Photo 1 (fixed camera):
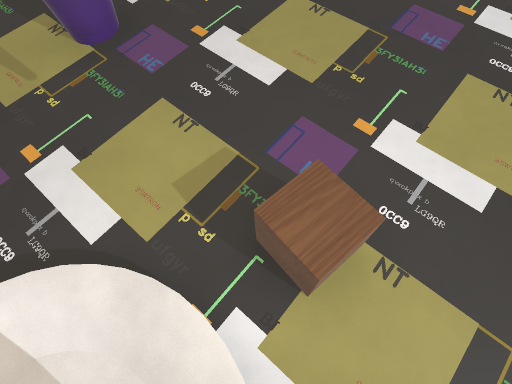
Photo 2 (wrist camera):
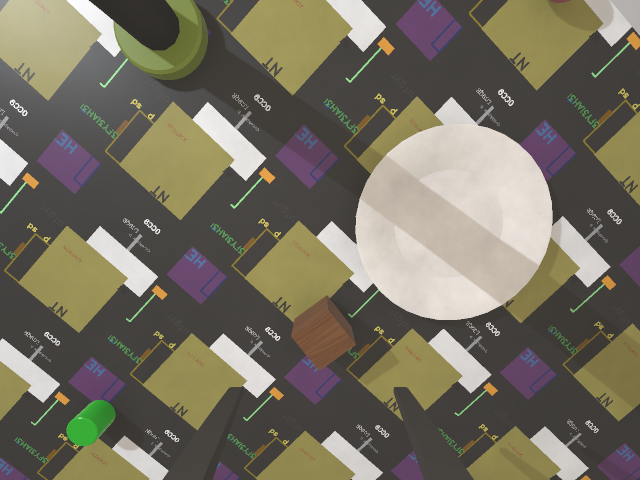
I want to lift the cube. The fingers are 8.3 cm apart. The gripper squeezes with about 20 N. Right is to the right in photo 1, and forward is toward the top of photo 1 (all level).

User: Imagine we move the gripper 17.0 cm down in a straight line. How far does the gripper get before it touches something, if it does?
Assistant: All the way
